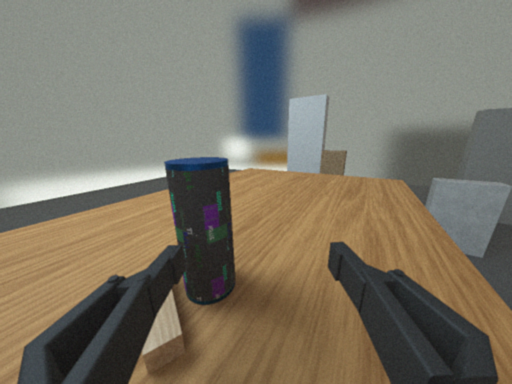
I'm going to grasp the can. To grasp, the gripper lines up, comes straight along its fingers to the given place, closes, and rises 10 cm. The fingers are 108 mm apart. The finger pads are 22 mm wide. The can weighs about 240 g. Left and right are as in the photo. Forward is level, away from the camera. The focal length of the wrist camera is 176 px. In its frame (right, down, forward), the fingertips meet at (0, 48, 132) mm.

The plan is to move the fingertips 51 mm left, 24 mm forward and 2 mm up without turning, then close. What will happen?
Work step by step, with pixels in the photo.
Open fingertips: (136, 238) and (259, 236)
Their height above the table: 69 mm
Way in: clear.
The fingers overlap it by 7 mm from their tips.
They meet a corner or a slope.
That's too steep for friction to hold.
Answer: It slips out as the fingers close.

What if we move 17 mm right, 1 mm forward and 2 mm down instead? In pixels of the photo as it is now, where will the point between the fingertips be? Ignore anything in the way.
(278, 257)

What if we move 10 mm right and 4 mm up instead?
(269, 250)

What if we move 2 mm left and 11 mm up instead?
(254, 243)

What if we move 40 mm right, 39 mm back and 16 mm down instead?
(328, 323)

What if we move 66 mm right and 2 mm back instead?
(346, 256)

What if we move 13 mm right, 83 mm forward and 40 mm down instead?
(267, 241)

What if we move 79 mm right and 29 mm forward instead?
(343, 234)
